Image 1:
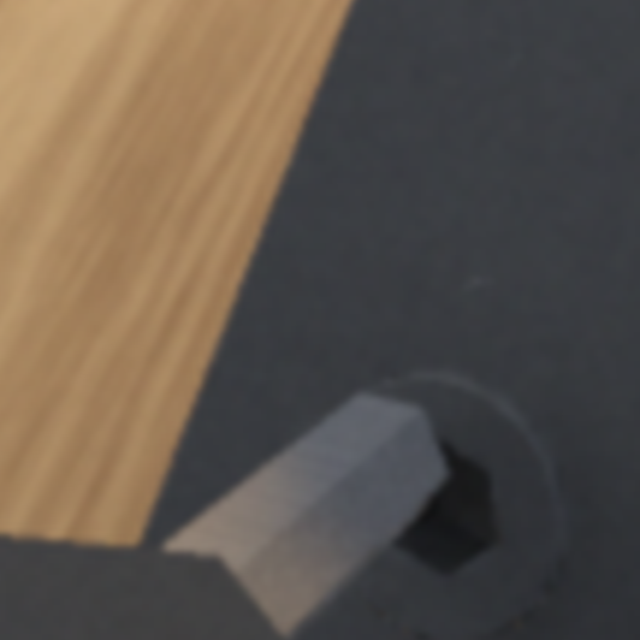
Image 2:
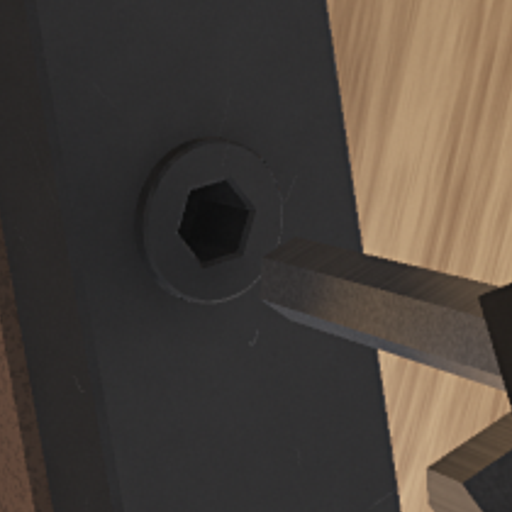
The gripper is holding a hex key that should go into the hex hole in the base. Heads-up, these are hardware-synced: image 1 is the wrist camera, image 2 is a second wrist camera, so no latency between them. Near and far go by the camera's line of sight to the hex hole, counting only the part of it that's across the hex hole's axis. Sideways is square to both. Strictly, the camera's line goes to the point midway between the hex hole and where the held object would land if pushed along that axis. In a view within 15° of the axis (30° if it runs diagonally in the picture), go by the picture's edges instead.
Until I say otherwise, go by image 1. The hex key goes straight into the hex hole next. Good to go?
No. Tilt the hex key's back end 6.1° up in the image, pivoting on its tip. Roll it 14.8° clockwise, as seen from its back end. Move the hex key 4.4 mm down in the image and 3.1 mm farther from the camera. Then slide it straight in.
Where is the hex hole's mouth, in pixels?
(435, 507)
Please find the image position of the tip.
(387, 455)
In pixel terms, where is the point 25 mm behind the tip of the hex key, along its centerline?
(253, 573)
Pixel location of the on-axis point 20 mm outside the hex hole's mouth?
(322, 571)
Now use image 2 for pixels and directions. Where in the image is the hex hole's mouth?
(216, 221)
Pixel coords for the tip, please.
(290, 277)
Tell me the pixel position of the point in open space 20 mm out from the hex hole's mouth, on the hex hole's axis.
(327, 248)
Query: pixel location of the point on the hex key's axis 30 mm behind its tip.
(459, 326)
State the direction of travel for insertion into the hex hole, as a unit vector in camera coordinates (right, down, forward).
[-0.43, -0.07, 0.90]
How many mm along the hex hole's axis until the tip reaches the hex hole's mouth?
10.2 mm
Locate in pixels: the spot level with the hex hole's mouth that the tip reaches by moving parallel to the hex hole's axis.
(236, 262)
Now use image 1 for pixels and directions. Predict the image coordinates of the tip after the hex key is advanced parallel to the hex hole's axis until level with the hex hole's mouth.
(441, 429)
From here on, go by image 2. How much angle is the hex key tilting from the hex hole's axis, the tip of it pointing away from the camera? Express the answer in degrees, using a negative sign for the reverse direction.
6.2
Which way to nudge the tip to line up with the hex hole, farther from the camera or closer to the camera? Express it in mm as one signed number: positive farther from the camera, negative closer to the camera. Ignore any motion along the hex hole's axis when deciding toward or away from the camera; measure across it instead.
-3.9
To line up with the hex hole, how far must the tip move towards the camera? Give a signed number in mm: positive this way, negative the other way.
3.9
